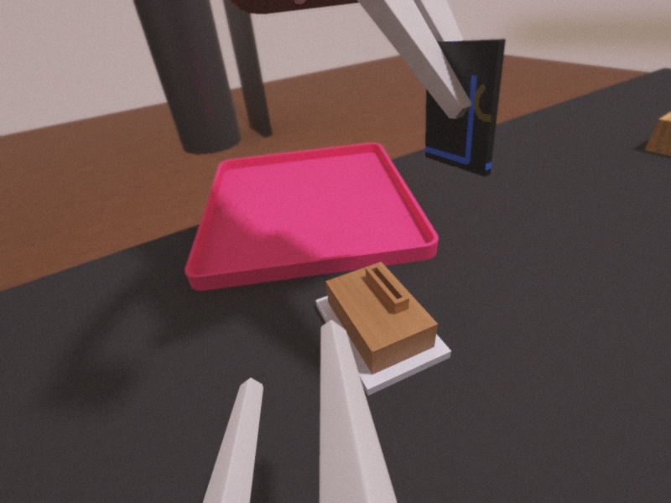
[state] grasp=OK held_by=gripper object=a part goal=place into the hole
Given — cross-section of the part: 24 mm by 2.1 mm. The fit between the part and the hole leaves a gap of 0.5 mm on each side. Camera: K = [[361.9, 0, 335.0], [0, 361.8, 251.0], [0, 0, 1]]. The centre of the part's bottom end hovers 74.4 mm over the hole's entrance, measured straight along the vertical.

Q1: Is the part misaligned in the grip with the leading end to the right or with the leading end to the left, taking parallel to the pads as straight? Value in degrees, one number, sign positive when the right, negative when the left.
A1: 0

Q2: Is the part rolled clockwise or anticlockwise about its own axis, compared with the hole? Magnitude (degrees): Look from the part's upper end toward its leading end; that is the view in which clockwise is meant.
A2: anticlockwise, 5 degrees

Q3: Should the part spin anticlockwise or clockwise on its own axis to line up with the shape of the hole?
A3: clockwise

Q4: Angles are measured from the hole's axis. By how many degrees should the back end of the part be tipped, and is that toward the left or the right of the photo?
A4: 3°, toward the right.

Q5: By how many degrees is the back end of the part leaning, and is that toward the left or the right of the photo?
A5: 3°, toward the left.

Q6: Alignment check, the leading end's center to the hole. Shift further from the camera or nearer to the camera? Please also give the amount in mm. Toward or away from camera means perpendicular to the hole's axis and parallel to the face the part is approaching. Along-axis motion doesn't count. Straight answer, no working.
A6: further, 28.8 mm

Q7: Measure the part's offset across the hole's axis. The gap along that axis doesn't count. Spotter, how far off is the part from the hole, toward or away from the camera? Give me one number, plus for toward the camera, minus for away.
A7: +28.8 mm

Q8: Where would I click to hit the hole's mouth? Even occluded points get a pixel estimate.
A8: [386, 282]

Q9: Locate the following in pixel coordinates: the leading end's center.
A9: [454, 165]

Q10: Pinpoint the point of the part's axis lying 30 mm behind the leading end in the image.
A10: [461, 49]

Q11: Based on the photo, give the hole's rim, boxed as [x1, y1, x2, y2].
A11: [371, 267, 402, 299]

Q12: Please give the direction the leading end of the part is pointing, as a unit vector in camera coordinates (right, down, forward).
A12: [0.12, 0.84, 0.53]

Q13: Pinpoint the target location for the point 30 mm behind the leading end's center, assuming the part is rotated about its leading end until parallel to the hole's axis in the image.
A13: [470, 50]

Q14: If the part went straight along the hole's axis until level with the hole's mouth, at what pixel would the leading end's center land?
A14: [432, 332]

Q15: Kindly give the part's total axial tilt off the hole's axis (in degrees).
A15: 6 degrees

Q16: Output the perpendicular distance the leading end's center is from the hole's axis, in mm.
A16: 36.3 mm
